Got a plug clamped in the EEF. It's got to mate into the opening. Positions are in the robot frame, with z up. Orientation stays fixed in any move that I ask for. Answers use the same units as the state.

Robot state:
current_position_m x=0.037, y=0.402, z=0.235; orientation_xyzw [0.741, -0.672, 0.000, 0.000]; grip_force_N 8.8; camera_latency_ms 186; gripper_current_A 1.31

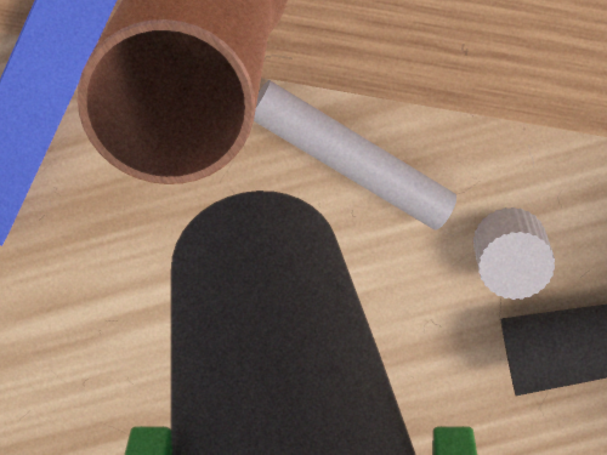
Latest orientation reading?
[0.741, -0.672, 0.000, 0.000]
